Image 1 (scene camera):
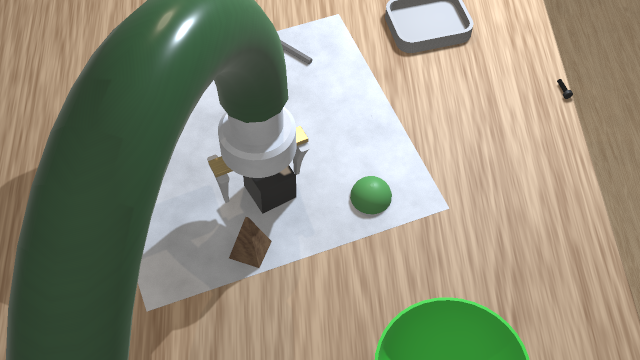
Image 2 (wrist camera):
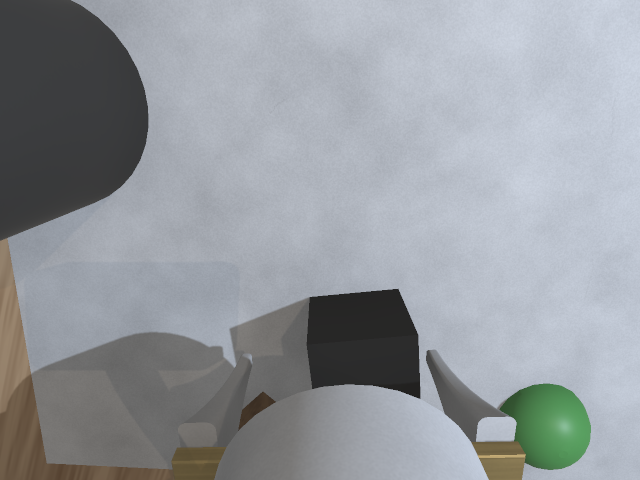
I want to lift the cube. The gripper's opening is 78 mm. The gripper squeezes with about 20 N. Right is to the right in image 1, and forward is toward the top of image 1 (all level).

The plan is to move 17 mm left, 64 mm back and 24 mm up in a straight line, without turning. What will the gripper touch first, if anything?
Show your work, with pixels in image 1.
Path of the gripper's tip: (261, 186) to (241, 225)
Height above the table: 19 mm to 43 mm
After 12 mm, a finger hits the cube at (293, 171).
Answer: The cube
